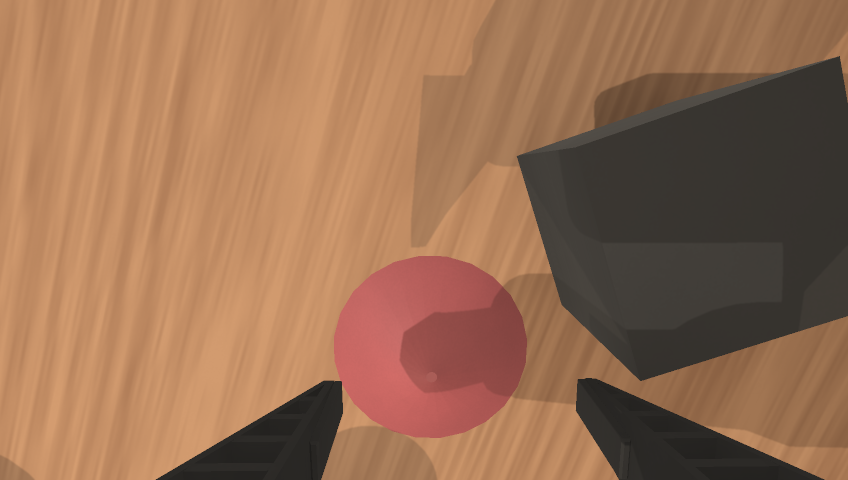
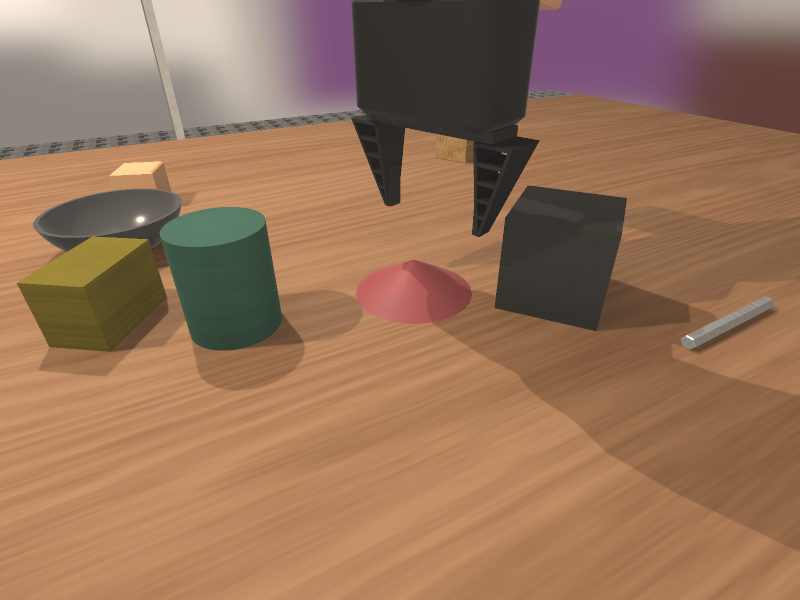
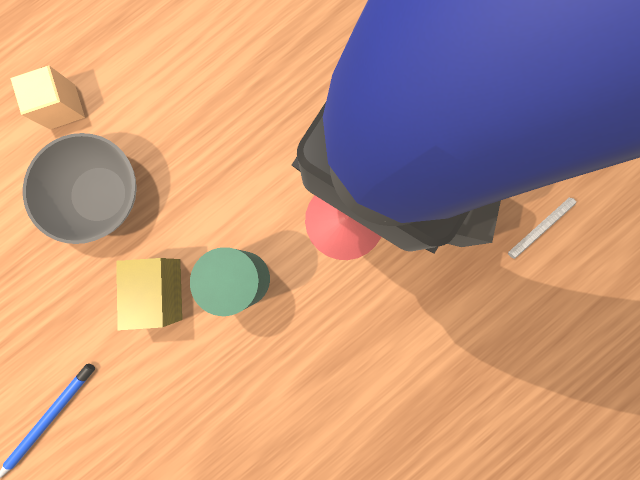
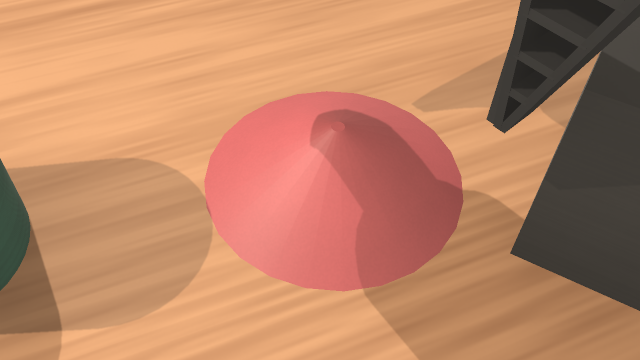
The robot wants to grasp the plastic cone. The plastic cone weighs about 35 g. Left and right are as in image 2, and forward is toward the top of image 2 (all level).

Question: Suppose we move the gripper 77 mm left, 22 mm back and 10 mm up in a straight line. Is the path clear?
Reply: Yes
